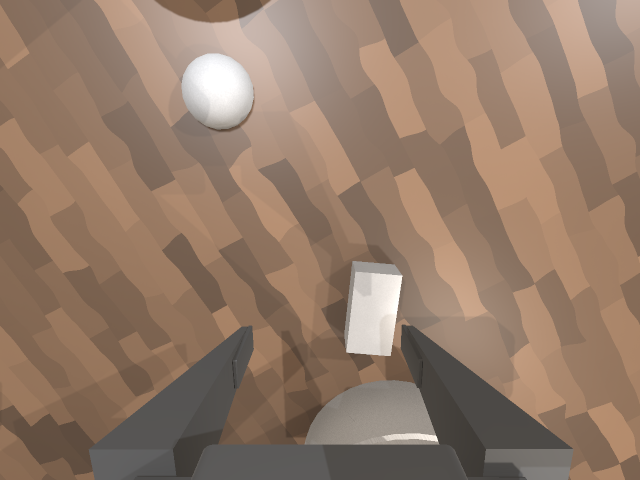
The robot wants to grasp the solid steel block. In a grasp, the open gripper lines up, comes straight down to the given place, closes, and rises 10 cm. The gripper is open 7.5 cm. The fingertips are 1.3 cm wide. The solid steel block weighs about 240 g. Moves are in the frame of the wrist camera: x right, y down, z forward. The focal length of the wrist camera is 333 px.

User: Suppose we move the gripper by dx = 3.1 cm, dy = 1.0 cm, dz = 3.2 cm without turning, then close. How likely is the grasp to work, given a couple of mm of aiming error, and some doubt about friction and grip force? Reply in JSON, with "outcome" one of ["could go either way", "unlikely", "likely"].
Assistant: {"outcome": "could go either way"}

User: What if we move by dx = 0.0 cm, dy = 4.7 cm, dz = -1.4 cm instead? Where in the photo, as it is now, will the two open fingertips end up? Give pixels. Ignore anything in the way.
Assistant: [247, 447] and [408, 447]
